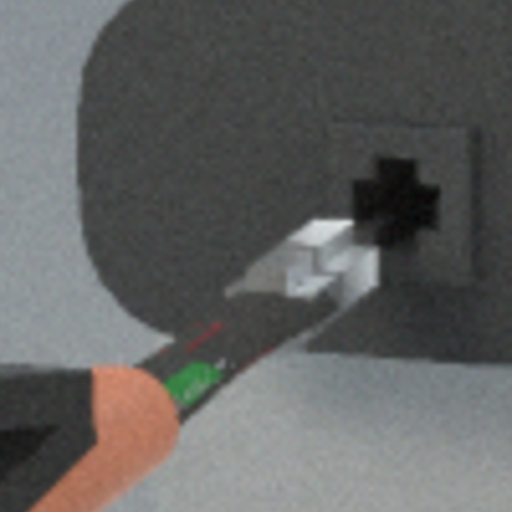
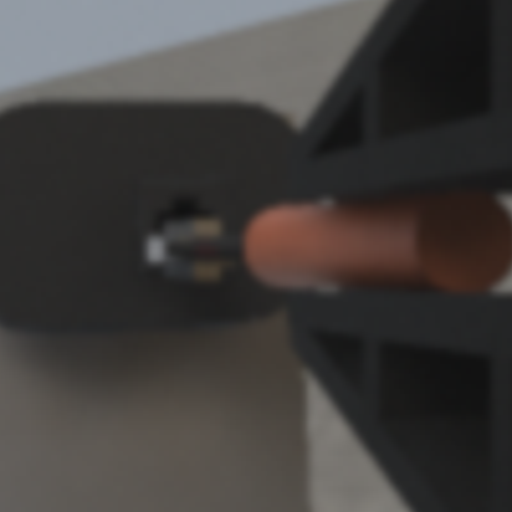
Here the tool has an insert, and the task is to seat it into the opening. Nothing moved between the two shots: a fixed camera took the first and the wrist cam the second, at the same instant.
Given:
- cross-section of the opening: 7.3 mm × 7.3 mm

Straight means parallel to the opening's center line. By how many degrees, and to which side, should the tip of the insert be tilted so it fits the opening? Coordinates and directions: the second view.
6° to the right

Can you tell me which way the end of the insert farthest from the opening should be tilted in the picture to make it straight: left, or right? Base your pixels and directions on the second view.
Left

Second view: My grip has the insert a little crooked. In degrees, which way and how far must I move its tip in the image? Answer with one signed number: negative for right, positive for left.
-6°

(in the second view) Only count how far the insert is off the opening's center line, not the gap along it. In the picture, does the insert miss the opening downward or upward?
It misses downward in the picture.

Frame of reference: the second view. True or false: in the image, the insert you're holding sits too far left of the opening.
True

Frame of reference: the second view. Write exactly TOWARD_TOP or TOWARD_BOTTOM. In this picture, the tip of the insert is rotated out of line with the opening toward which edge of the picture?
TOWARD_TOP

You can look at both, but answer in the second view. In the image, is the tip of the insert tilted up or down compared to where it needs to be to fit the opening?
up
